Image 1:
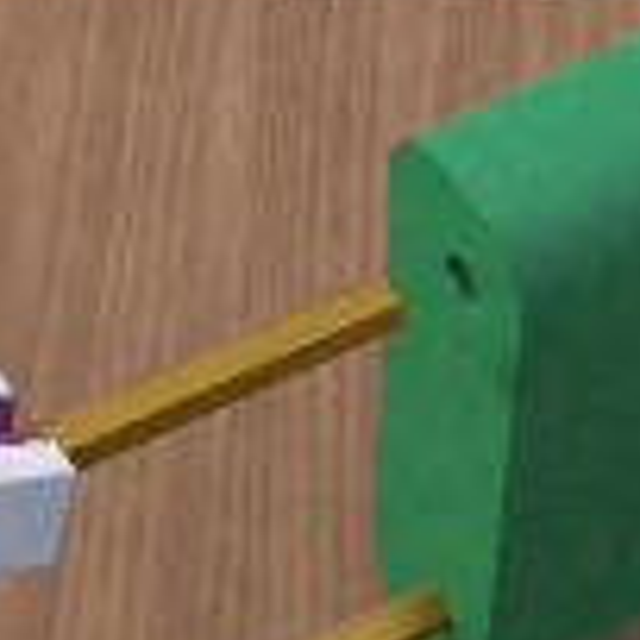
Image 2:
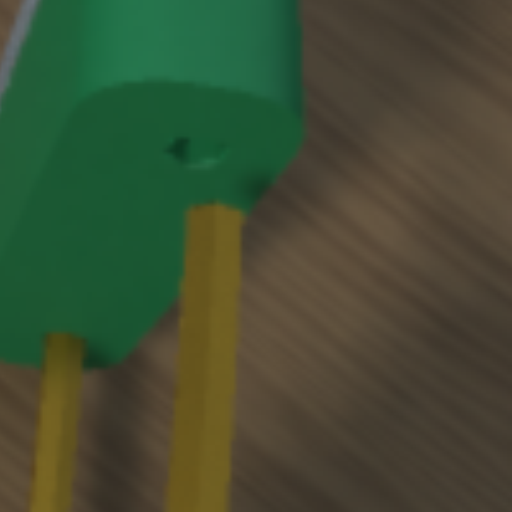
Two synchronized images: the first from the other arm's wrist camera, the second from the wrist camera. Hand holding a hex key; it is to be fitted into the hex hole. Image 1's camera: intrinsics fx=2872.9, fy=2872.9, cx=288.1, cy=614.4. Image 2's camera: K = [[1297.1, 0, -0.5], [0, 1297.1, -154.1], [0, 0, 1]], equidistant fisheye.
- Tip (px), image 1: (390, 299)
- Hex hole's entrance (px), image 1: (463, 283)
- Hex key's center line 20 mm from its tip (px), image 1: (219, 376)
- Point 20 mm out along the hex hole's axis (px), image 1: (299, 361)
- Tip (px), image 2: (214, 213)
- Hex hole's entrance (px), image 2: (196, 152)
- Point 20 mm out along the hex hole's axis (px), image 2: (191, 319)
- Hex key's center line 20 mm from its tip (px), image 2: (204, 394)
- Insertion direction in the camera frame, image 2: [0.10, -0.74, 0.66]
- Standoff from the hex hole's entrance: 9 mm
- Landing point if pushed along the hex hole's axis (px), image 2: (215, 135)
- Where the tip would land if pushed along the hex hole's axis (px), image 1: (469, 263)
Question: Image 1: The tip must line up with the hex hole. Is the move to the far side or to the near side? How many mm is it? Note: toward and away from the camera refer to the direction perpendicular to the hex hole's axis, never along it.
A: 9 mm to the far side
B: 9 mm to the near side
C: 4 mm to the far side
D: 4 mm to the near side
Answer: C
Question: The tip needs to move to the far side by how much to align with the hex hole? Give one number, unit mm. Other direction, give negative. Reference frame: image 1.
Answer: 4
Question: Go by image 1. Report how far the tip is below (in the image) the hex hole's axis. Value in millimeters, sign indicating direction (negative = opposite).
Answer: -2
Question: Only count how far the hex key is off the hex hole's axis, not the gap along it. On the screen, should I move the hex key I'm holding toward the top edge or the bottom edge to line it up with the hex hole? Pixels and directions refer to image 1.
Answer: bottom
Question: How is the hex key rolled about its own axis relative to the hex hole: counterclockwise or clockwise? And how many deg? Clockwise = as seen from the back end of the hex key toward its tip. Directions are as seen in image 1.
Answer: 15 degrees counterclockwise
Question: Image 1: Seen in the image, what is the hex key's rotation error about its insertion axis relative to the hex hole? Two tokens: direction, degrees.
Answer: anticlockwise 15
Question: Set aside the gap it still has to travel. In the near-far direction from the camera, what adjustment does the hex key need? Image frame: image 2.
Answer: Move it farther from the camera.
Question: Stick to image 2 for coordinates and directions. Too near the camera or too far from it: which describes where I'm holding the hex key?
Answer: Too near the camera.
